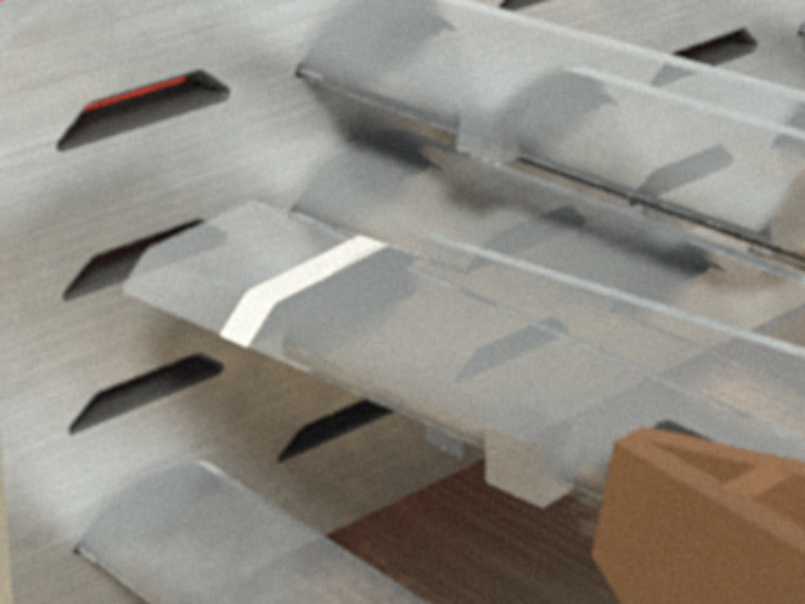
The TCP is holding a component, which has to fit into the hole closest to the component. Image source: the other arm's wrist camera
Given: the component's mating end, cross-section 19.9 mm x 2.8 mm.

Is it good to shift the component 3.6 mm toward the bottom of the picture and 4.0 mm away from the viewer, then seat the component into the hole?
Not yet. Swing the component's tail end 4° toward the bottom of the picture and 3° away from the viewer, pivoting on its leading end. Roll it 5° clockwise, as seen from its tail end. Then make that move, and push it straight in.
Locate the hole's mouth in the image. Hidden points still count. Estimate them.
(147, 254)
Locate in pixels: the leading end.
(199, 238)
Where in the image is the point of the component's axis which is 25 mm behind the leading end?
(395, 310)
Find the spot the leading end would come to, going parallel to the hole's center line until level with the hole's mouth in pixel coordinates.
(138, 208)
